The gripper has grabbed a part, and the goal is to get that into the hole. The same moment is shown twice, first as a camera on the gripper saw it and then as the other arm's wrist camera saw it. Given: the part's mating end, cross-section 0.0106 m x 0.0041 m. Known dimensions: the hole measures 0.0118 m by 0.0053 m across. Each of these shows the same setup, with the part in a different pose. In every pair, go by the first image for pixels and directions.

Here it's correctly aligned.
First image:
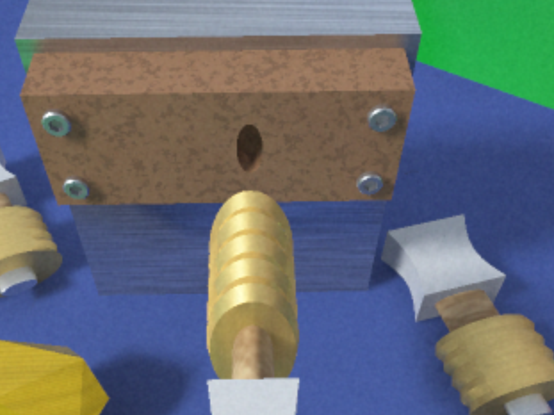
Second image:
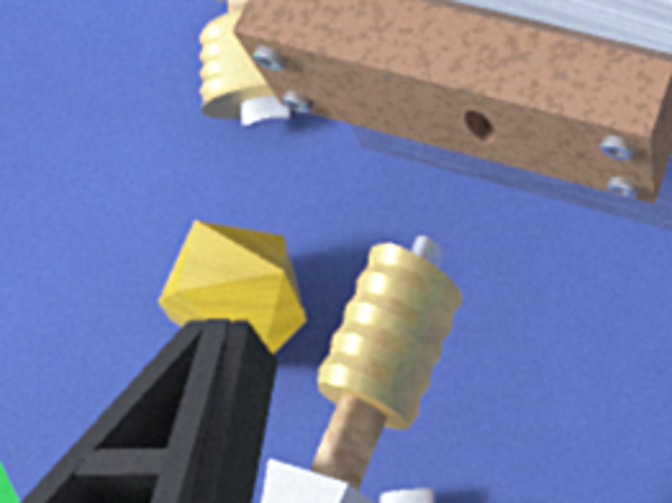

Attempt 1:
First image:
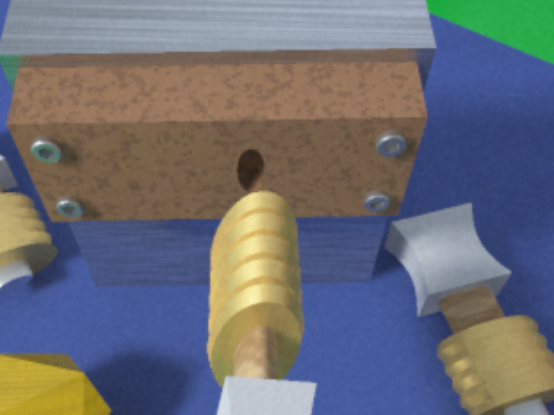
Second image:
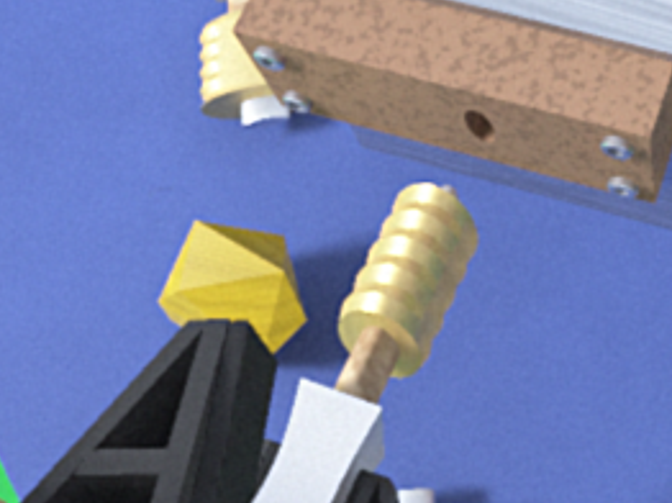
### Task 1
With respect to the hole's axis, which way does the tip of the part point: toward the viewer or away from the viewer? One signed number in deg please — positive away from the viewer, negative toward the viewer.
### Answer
+8
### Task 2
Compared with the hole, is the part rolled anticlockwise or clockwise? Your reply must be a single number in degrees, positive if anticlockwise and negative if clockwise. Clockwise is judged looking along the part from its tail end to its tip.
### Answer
-10
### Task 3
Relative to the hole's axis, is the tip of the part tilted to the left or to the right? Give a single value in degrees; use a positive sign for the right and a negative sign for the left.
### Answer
0
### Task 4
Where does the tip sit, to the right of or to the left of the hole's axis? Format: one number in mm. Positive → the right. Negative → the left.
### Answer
0.0
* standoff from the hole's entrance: 14.3 mm

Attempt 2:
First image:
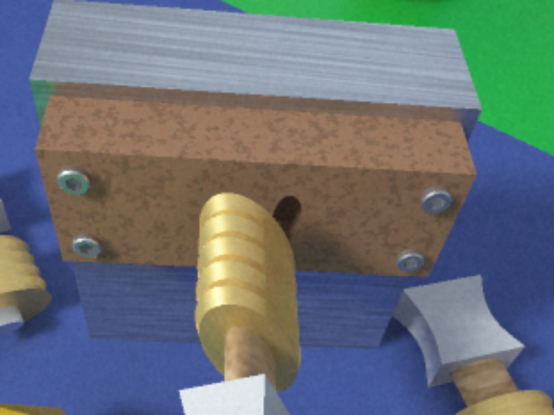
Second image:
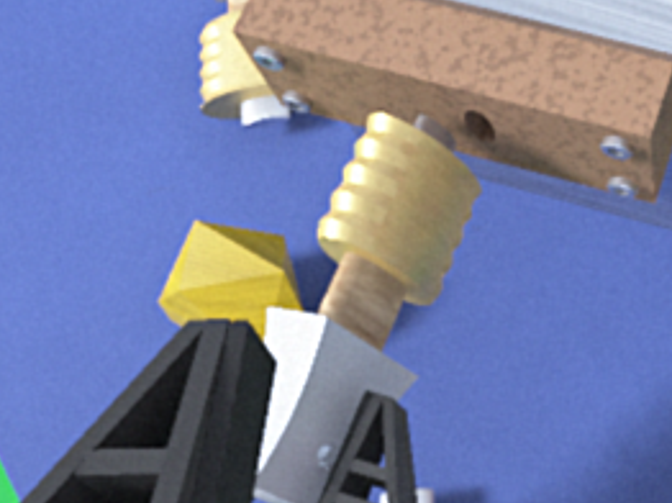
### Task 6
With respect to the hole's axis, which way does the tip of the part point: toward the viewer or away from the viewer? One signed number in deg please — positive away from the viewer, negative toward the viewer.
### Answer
+1
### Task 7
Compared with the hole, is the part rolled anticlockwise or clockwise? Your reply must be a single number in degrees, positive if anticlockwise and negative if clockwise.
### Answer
+23
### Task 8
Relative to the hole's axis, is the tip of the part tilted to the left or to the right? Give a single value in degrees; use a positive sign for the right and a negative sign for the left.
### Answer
0
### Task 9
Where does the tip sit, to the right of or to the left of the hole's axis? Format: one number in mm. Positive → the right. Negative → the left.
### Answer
-6.9
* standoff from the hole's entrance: 2.3 mm

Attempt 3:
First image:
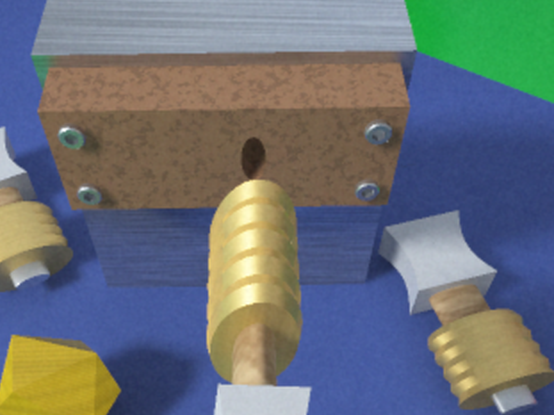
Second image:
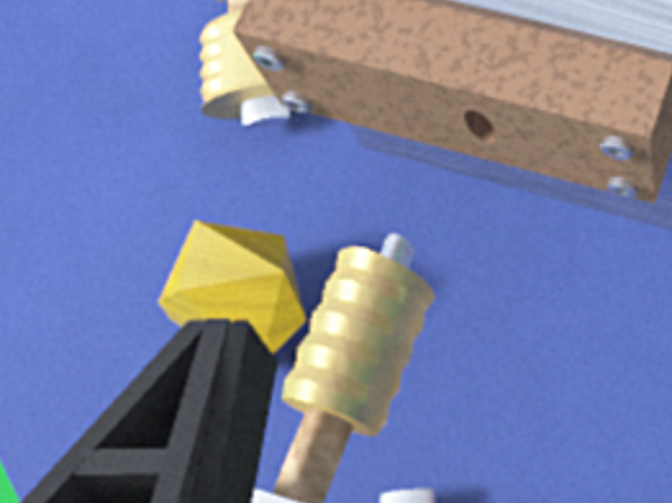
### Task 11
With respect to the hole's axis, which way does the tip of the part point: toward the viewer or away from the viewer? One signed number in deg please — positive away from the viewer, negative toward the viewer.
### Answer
-3
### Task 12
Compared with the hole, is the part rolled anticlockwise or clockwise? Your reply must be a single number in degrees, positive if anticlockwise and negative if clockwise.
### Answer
-7
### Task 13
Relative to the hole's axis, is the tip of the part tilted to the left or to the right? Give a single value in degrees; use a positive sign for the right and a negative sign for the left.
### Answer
0
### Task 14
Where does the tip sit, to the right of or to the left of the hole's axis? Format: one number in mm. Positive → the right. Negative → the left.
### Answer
-0.5
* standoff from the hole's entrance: 26.9 mm

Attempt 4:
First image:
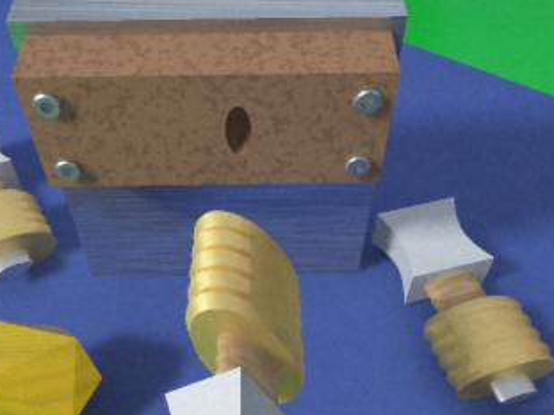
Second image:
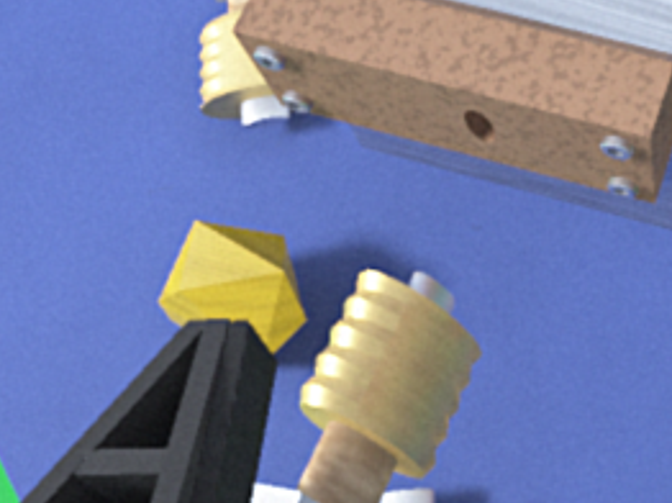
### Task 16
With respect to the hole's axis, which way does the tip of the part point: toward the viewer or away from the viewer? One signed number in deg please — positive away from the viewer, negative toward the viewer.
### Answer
+7
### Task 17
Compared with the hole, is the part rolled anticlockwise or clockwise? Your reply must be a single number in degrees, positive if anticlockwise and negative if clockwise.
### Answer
+29
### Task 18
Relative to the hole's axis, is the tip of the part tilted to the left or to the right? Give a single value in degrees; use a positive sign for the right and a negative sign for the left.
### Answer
+1
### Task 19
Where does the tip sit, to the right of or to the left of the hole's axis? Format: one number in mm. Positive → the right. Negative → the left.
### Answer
+2.0
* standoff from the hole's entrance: 27.5 mm
